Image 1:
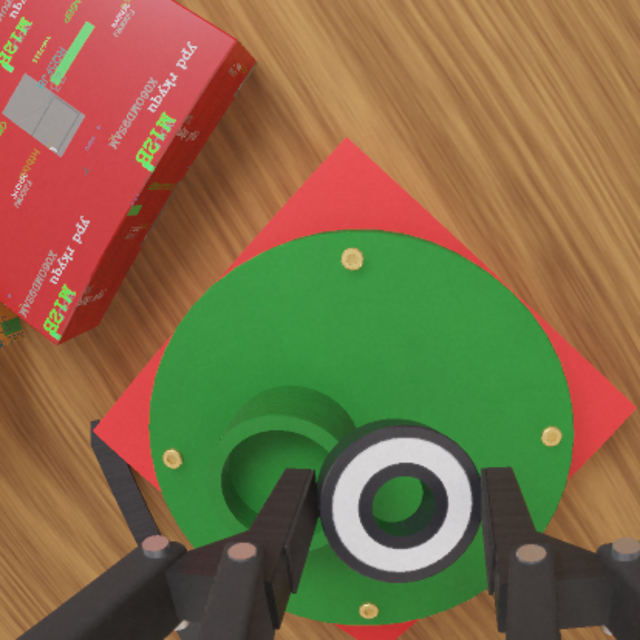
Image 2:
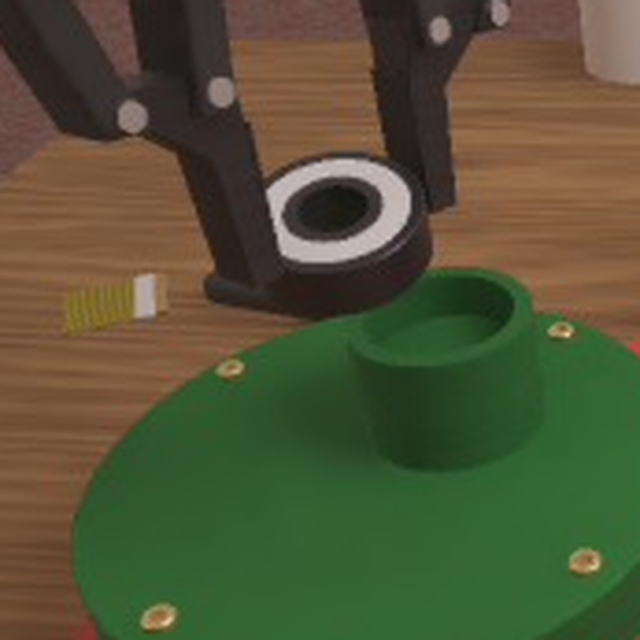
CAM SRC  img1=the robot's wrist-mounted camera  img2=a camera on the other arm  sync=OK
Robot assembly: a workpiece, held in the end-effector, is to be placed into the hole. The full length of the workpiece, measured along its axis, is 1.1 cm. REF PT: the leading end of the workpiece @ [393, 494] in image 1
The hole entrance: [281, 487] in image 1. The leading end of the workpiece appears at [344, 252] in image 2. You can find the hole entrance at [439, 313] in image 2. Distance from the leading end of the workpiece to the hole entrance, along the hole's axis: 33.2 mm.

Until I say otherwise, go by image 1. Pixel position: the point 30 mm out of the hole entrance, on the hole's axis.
[264, 542]
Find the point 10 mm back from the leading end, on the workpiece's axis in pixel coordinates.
[403, 505]
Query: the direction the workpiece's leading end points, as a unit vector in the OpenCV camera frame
[-0.22, 0.13, 0.97]
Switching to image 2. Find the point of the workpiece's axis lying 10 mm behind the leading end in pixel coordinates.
[333, 212]
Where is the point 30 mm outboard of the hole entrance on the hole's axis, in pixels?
[416, 190]
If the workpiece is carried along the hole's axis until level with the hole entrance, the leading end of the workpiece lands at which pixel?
[377, 398]
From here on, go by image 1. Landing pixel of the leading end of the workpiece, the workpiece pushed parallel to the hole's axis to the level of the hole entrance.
[390, 439]
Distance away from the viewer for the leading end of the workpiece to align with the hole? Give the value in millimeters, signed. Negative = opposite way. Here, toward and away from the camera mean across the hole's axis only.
18.5
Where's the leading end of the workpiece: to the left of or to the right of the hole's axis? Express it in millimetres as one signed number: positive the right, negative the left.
25.9
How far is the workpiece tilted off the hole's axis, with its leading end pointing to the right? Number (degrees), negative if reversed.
-7
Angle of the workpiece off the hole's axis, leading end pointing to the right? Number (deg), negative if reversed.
-7
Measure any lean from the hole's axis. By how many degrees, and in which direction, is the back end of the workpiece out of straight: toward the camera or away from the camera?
13°, toward the camera
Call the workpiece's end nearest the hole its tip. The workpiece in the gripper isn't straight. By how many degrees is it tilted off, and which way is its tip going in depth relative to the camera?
13°, tip away from the camera
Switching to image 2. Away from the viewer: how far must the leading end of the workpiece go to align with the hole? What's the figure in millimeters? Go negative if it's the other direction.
27.7
